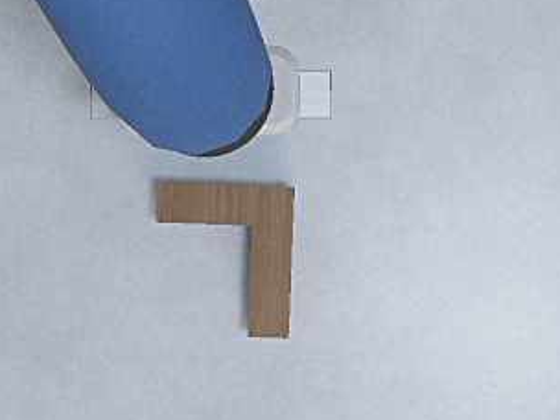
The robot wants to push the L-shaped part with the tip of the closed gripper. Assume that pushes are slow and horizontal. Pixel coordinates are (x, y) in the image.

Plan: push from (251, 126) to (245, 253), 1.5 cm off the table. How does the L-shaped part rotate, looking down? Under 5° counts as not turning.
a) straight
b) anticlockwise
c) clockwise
a
